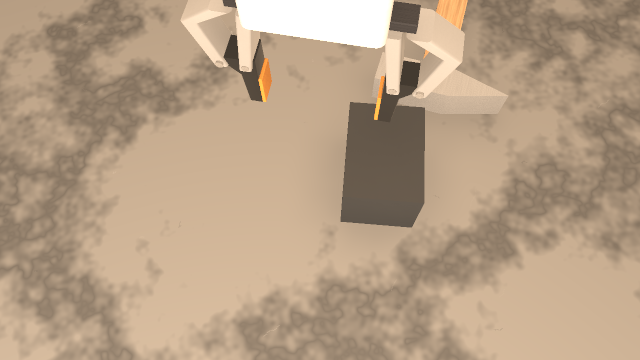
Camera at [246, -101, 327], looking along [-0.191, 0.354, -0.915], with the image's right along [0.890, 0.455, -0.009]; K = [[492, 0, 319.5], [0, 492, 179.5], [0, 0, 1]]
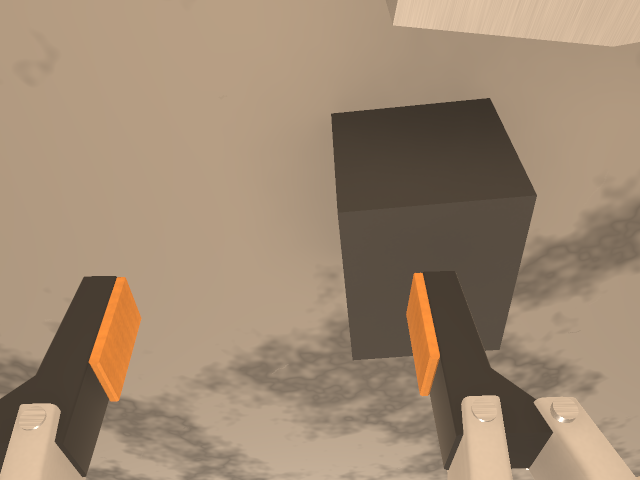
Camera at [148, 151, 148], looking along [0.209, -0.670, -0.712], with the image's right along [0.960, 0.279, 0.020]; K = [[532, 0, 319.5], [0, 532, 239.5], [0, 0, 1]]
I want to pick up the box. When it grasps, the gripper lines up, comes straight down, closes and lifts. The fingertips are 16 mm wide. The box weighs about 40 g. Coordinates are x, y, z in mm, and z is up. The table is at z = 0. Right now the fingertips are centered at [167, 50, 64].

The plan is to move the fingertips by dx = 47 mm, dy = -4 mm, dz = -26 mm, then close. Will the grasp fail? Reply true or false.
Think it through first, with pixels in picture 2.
Open fingertips: [314, 263] and [535, 259]
Their height above the table: 37 mm
Way in: clear.
The fingers overlap it by 10 mm from their tips.
Width at the pads: 51 mm
Once gripped, the pads press on it about 5° from head-on.
Weight: about 40 g
Center of mass: [418, 235], 2 mm horizontally from the middle of where it's gripped
The pads can hold that.
Answer: false

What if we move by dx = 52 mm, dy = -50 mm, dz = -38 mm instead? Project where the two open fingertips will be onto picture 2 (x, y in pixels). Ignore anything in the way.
[291, 323] and [469, 321]

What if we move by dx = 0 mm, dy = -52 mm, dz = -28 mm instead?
[146, 326] and [340, 323]

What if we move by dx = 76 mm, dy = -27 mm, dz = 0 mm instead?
[383, 390] and [601, 386]
